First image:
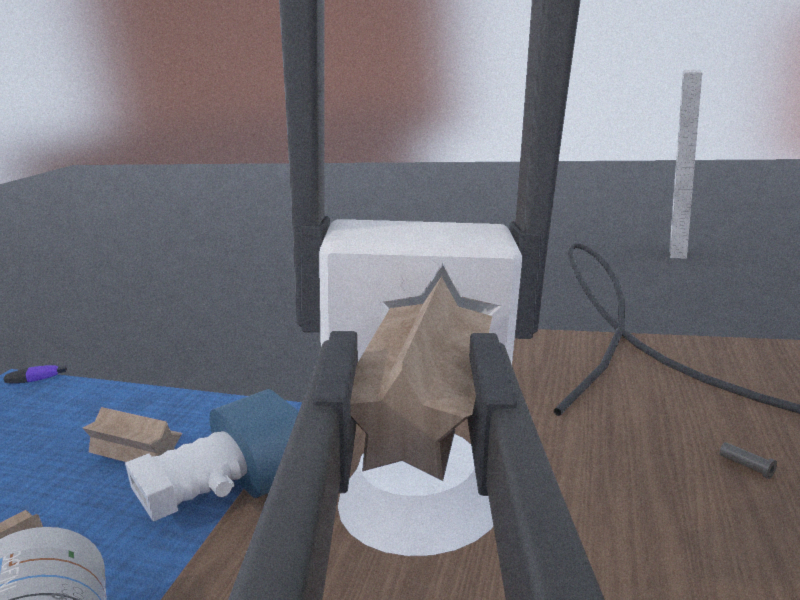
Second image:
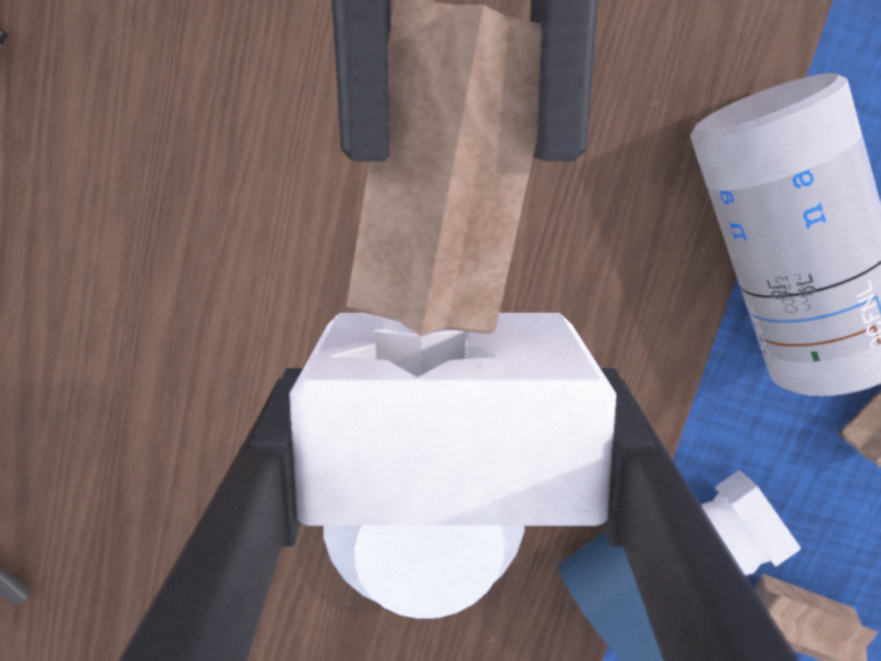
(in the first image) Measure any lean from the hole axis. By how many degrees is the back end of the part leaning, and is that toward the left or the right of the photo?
10°, toward the left.
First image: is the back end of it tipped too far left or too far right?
left
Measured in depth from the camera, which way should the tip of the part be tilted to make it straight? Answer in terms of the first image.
Toward the camera
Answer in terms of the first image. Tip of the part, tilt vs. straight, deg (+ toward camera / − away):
-2°
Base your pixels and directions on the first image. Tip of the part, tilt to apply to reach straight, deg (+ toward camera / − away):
2°
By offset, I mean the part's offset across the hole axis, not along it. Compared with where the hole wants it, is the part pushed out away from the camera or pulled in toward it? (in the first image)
Pulled in
